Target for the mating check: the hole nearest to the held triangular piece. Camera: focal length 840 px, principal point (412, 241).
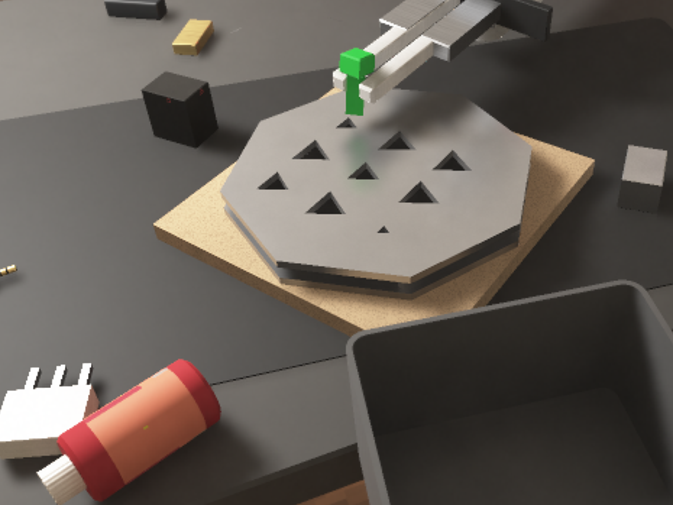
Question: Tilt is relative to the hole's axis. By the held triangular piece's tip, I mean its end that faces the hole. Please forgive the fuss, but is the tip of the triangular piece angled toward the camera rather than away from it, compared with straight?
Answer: Yes

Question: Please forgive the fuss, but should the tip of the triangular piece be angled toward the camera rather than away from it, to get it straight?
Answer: No

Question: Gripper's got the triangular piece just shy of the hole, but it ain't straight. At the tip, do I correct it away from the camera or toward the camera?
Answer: Away

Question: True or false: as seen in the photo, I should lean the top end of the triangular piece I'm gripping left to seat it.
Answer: True

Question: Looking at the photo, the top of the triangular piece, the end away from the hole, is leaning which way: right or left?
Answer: right

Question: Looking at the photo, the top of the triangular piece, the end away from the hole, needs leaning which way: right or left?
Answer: left

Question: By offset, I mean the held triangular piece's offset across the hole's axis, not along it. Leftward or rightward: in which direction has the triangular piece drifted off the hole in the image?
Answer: Rightward

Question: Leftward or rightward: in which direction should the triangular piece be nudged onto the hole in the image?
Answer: Leftward

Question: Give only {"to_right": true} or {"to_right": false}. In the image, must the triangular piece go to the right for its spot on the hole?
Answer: {"to_right": false}
